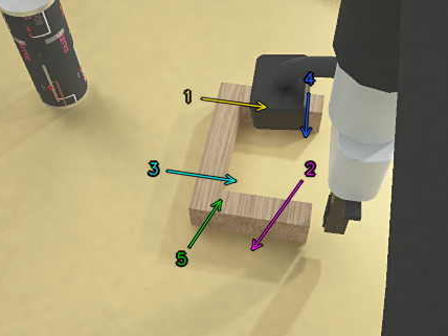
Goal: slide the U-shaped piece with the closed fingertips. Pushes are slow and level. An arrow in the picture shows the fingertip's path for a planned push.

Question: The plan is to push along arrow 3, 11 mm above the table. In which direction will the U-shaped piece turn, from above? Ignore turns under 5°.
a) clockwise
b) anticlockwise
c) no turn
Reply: b

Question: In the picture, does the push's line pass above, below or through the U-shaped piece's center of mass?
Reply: Below it

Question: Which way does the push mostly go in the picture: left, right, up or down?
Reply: right

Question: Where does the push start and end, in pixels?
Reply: From (167, 171) to (234, 180)
